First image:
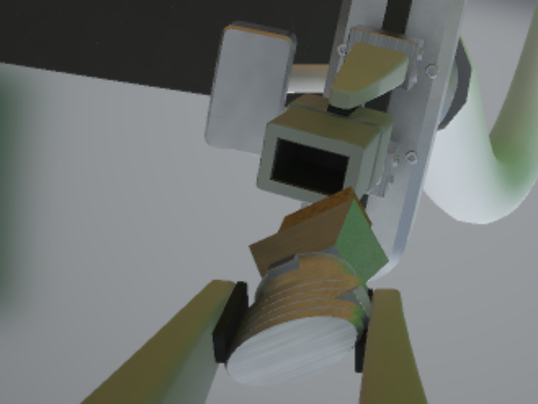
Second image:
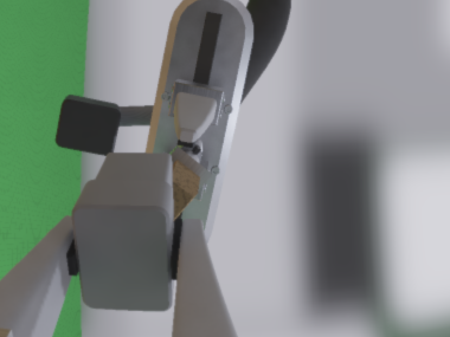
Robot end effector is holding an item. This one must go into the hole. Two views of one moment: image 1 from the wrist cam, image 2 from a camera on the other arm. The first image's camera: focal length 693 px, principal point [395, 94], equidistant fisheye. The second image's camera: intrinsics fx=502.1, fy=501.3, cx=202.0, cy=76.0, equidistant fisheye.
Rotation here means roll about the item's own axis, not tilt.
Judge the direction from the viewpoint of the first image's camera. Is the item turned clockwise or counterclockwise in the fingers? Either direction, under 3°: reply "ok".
Counterclockwise
